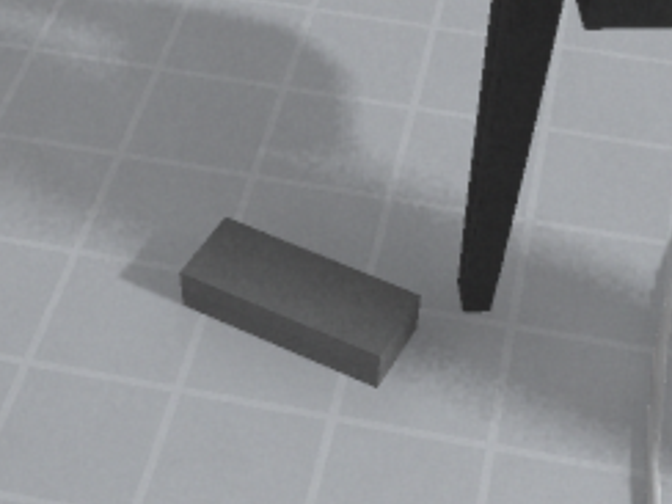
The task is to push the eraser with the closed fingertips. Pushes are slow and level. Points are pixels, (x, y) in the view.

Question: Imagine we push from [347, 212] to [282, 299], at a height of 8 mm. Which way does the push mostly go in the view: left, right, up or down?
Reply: down

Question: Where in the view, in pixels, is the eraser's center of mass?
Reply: [299, 300]

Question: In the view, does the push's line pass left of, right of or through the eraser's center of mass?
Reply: Left of it

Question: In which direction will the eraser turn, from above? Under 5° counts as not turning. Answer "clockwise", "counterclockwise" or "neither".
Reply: counterclockwise
